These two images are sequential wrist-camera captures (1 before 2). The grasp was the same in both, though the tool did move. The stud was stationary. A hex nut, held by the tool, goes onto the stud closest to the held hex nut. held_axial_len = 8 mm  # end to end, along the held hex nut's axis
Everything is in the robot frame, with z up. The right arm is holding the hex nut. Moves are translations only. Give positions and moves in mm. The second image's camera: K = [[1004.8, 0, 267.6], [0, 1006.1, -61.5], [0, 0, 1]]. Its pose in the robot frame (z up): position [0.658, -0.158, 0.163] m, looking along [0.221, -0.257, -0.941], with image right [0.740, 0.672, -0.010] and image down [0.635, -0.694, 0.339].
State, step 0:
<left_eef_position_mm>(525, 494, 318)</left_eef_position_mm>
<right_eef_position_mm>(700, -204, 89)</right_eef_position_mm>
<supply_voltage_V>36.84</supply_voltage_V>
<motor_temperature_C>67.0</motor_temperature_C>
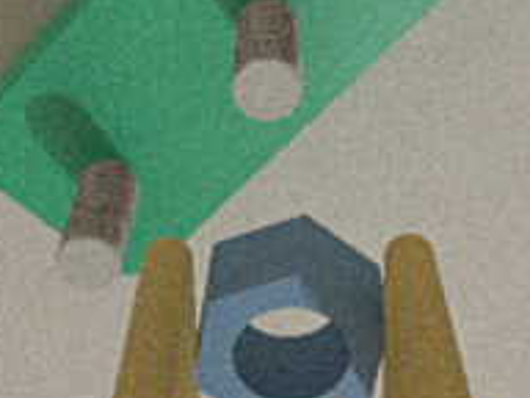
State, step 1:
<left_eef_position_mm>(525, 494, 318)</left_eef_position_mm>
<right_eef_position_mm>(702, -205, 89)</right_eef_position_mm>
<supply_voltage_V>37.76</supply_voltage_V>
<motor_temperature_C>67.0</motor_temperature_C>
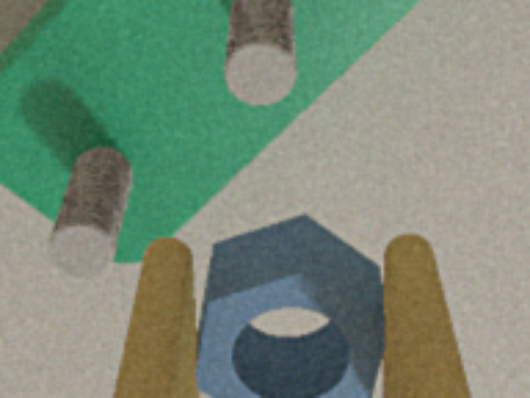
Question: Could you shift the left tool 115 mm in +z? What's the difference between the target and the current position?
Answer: (0, 0, 115)
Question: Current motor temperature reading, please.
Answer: 67.0 C
